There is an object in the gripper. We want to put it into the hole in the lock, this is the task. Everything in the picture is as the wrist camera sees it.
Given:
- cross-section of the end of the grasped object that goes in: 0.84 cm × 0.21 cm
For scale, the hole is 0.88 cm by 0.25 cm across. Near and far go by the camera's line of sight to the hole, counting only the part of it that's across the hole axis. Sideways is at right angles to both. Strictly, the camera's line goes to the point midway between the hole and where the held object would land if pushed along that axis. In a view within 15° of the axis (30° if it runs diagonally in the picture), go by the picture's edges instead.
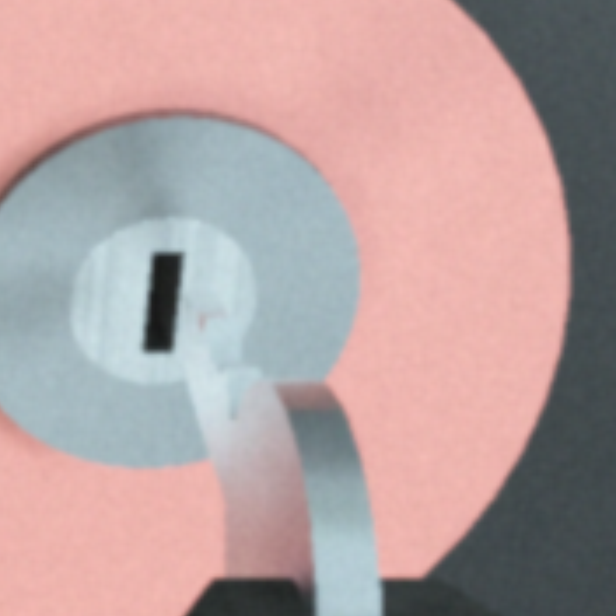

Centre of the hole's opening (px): [162, 302]
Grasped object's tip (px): [198, 306]
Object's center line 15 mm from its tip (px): [238, 422]
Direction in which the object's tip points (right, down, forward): [0.00, -0.44, 0.90]
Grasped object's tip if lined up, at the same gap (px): [181, 349]
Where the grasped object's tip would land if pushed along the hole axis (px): [178, 261]
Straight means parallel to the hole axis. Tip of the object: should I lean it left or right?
Left.
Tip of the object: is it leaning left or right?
Right.
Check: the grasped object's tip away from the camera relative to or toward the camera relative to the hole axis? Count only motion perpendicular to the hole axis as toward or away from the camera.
Toward
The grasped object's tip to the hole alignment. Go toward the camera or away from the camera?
Away
